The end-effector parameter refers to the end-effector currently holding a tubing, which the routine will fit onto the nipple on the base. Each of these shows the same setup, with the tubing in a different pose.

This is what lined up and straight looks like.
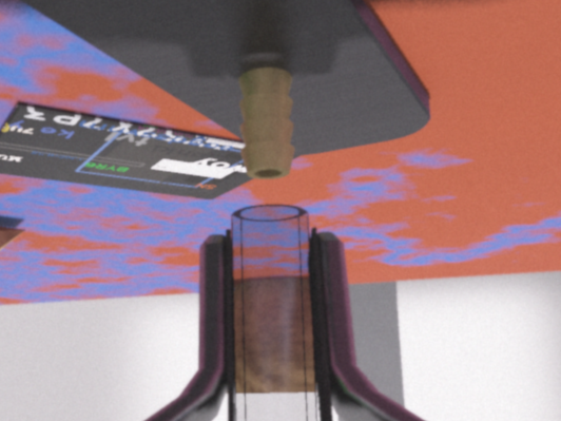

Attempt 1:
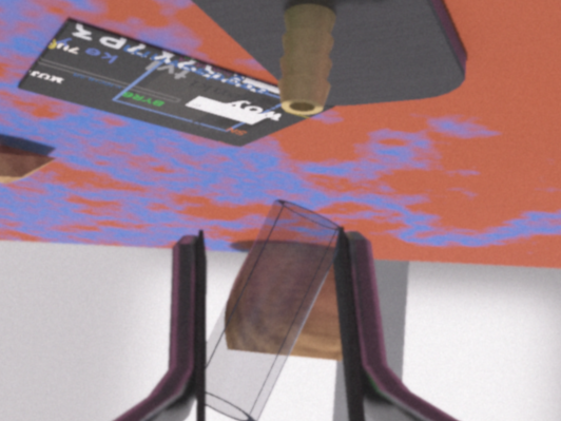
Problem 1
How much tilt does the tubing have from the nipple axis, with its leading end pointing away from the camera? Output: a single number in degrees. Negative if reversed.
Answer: -5

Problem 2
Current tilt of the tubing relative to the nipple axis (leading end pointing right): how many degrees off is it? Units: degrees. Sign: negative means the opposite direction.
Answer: +20

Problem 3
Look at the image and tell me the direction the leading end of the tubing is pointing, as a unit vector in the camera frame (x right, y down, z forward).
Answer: [0.43, -0.90, 0.07]

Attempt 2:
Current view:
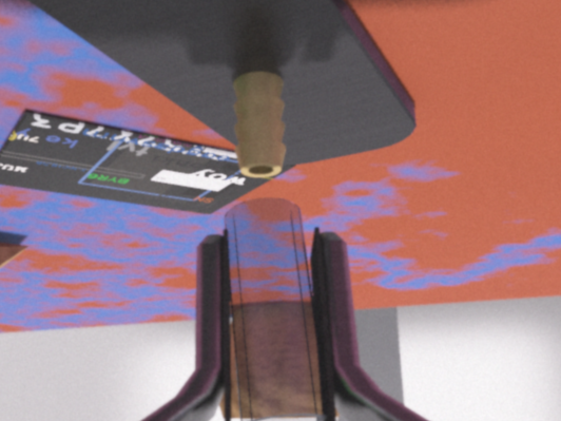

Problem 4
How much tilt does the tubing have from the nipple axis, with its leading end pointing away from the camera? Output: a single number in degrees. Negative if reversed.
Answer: +9

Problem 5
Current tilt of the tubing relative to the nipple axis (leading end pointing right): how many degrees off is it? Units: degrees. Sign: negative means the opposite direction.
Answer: -4

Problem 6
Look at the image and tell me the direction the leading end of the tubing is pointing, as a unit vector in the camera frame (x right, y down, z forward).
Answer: [-0.08, -0.90, 0.43]

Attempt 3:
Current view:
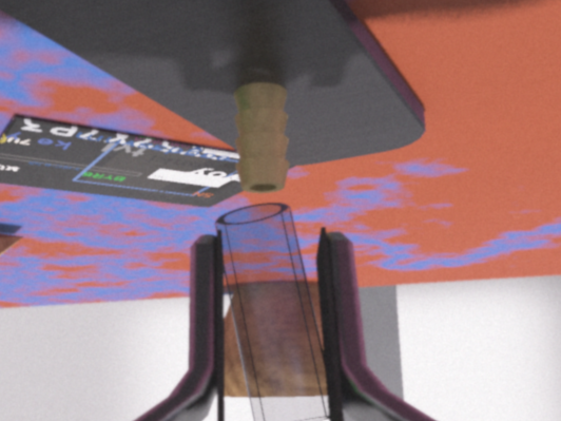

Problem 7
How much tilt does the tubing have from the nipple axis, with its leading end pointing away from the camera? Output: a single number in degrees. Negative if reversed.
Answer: 0

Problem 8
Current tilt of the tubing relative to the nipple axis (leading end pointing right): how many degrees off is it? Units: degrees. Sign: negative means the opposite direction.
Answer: -10

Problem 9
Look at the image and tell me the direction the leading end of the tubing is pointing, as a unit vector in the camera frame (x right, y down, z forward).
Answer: [-0.19, -0.95, 0.23]

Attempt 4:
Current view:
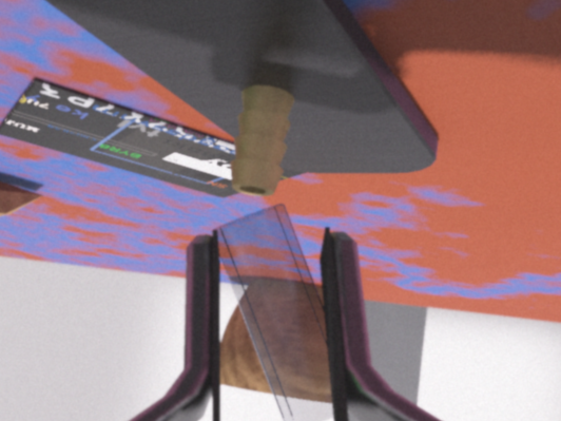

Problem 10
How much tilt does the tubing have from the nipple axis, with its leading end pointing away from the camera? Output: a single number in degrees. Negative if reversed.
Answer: -15

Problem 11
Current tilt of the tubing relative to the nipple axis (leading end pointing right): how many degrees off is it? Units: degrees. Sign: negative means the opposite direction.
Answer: -30

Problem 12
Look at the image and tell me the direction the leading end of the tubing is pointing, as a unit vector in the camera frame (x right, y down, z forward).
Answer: [-0.36, -0.93, -0.04]

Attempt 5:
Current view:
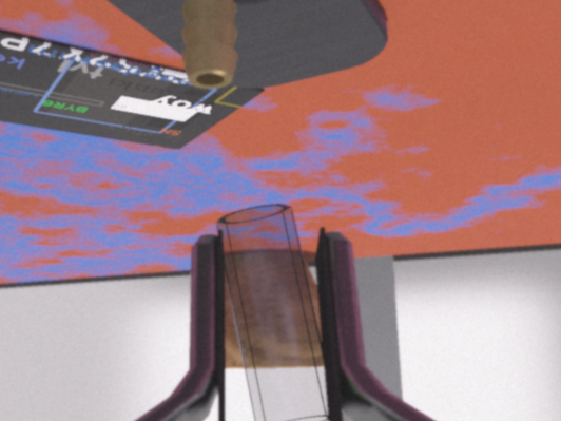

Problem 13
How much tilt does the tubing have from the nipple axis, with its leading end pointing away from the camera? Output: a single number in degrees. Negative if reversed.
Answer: -2

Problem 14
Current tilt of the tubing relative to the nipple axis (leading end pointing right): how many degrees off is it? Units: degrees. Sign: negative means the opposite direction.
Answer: -10

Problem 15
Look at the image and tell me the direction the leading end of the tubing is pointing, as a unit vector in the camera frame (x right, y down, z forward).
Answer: [-0.19, -0.96, 0.18]

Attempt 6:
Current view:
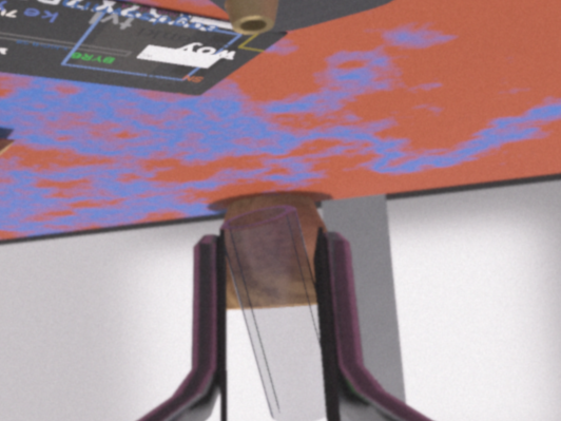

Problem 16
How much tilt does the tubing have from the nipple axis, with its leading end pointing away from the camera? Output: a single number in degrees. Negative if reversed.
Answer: -20

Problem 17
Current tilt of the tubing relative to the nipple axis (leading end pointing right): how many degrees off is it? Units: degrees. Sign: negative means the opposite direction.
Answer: -10

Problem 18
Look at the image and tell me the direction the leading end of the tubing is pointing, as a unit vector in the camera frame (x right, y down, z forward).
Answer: [-0.26, -0.95, -0.19]
